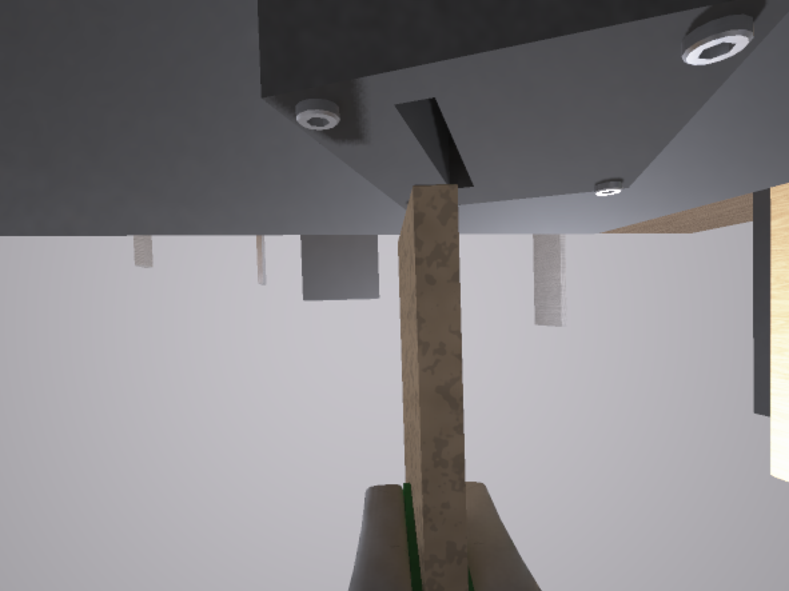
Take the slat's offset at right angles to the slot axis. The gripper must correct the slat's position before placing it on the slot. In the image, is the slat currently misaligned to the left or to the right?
To the left
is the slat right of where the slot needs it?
no
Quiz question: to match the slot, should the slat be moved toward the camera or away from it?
Away from it
